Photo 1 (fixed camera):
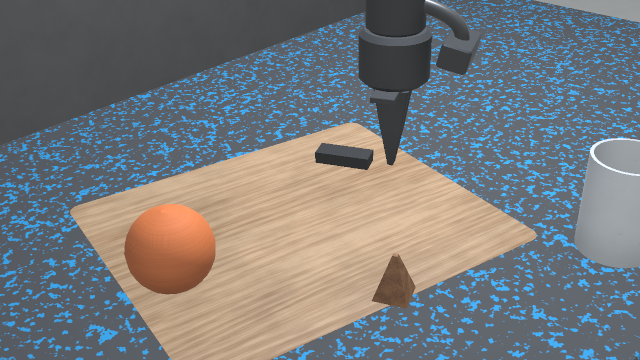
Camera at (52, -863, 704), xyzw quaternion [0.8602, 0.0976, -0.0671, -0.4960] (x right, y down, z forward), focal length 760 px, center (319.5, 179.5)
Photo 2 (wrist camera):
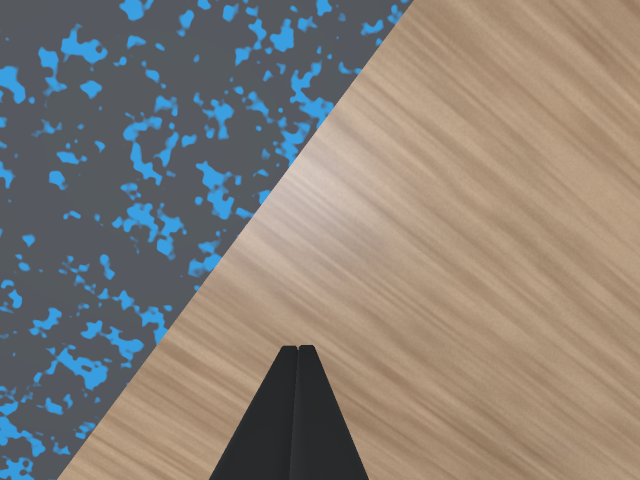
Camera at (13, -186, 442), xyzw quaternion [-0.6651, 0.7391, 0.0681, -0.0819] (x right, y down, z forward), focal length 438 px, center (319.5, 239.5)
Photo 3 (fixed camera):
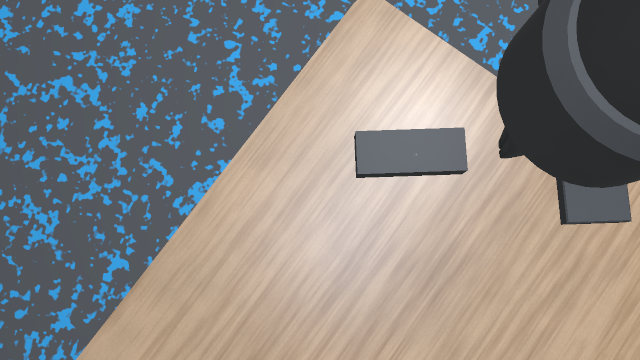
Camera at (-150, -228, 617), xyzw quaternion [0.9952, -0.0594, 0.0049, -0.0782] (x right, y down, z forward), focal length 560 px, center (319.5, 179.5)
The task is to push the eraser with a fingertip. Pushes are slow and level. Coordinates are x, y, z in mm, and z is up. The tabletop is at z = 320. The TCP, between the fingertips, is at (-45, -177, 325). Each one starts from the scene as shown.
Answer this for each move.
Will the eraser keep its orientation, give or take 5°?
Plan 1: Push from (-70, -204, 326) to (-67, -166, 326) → No
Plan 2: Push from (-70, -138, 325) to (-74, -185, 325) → No
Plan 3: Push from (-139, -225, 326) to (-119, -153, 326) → No
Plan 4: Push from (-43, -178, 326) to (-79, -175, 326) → Yes
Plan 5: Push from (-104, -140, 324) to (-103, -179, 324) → No
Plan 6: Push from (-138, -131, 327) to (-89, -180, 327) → No
